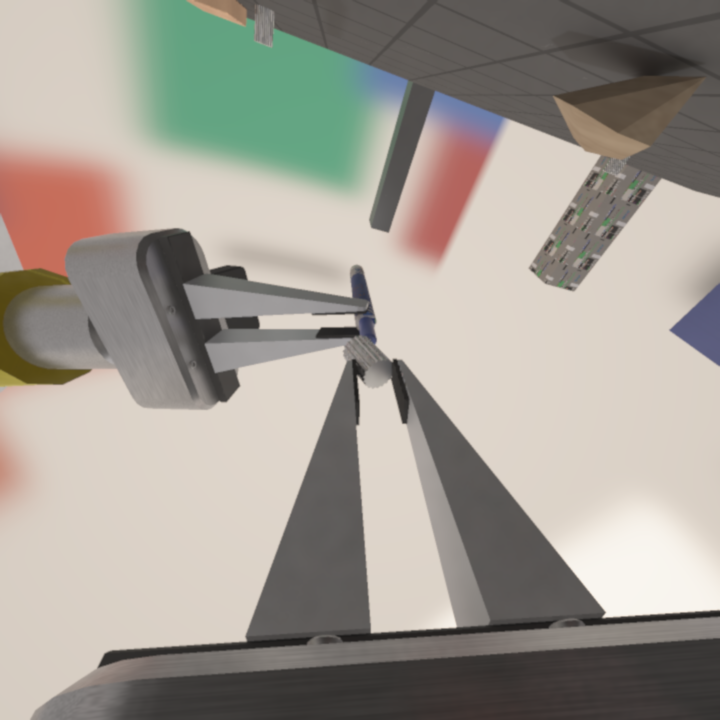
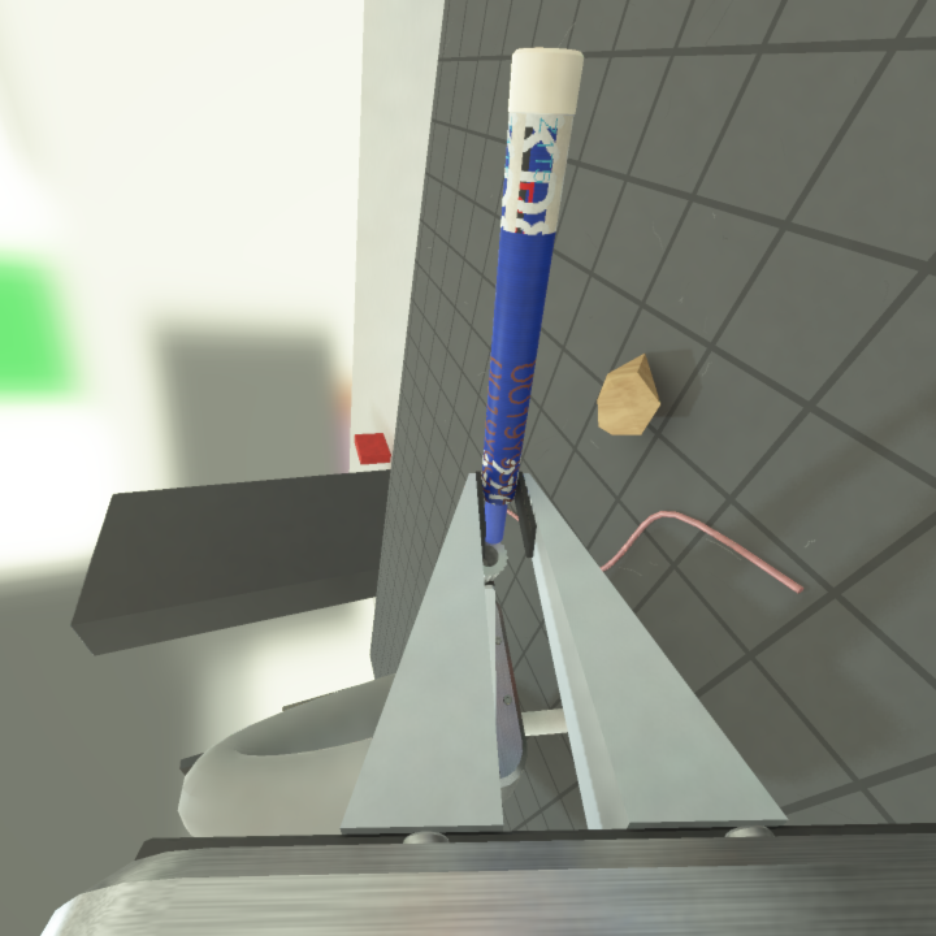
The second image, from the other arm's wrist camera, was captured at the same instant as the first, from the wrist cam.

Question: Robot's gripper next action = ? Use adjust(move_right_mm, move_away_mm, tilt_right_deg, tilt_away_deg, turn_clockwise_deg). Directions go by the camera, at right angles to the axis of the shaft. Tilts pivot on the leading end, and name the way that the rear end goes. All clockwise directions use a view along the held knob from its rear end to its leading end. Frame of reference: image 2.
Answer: adjust(0.9, 6.5, 10, -22, 0)
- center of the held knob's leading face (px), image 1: (357, 349)
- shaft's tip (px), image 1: (369, 341)
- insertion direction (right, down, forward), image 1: [-0.06, -0.50, 0.86]
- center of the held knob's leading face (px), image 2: (488, 555)
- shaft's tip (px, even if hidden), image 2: (492, 537)
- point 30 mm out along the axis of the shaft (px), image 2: (487, 581)
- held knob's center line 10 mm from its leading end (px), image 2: (482, 562)
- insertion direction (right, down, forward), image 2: [0.03, -0.75, -0.66]
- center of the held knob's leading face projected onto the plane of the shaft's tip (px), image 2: (488, 550)
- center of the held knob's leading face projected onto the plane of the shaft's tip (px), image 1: (356, 346)
